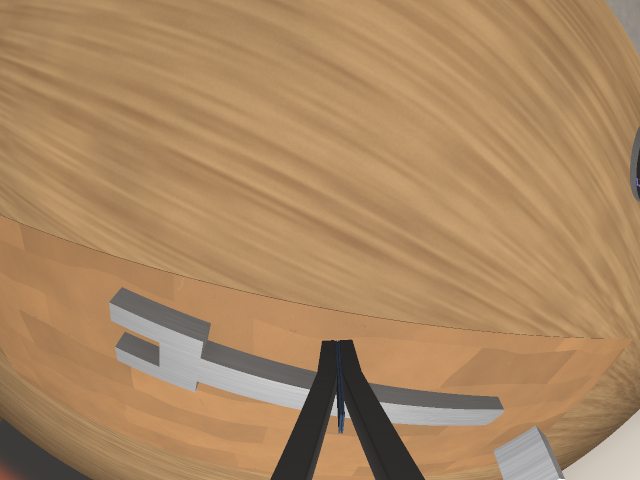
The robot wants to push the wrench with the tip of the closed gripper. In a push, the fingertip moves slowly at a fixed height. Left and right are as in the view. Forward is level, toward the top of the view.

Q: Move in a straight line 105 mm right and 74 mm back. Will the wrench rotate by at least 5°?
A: No

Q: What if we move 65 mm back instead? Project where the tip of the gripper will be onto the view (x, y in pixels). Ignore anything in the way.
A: (332, 420)

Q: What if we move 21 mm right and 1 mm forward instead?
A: (384, 347)
